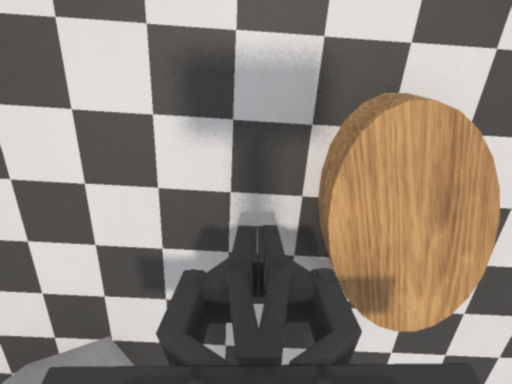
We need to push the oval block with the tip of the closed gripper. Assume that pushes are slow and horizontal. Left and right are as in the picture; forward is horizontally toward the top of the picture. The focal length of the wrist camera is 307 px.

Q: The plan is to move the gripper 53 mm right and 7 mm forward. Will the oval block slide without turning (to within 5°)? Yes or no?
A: Yes

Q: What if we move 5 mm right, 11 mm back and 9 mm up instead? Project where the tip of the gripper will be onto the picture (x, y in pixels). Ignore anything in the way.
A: [270, 279]
